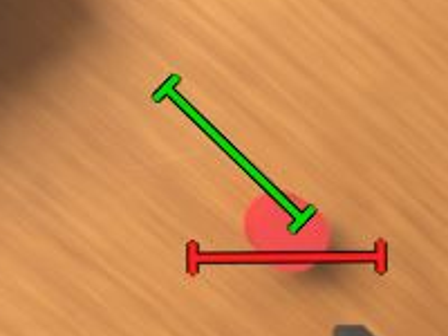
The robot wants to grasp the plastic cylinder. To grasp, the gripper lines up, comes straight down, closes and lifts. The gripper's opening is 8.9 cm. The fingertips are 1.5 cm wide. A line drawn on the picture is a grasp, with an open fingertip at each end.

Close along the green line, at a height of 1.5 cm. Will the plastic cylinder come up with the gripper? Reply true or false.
false
